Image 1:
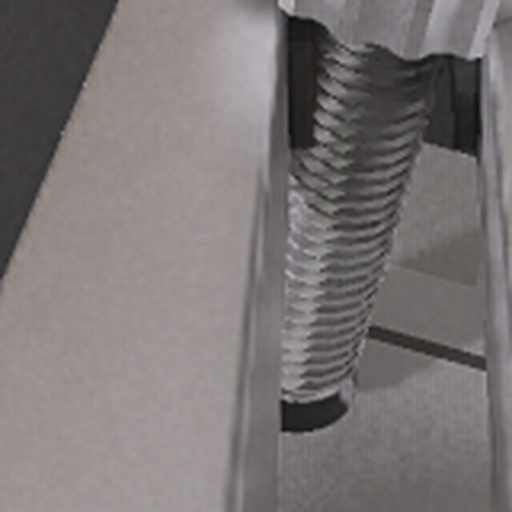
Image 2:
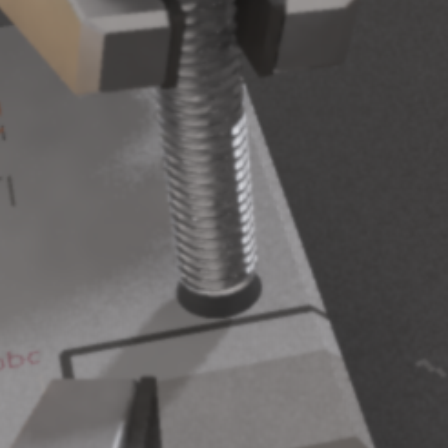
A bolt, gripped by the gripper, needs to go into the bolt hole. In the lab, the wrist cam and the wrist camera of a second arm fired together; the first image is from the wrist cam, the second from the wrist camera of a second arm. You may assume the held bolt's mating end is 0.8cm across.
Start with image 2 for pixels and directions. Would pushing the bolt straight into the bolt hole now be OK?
Yes. It's lined up and straight, so guide it straight in.
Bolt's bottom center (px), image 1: (296, 352)
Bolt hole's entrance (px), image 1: (291, 375)
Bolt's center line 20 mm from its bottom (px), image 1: (350, 143)
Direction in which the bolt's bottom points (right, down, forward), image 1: [-0.18, 0.75, 0.64]
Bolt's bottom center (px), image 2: (217, 270)
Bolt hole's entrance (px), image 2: (219, 289)
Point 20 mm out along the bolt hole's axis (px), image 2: (201, 123)
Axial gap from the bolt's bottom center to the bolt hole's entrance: 2.4 mm
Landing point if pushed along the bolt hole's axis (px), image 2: (219, 288)
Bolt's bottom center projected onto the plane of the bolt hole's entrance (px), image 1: (290, 375)
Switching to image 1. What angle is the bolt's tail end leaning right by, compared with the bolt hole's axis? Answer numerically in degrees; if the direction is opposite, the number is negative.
0
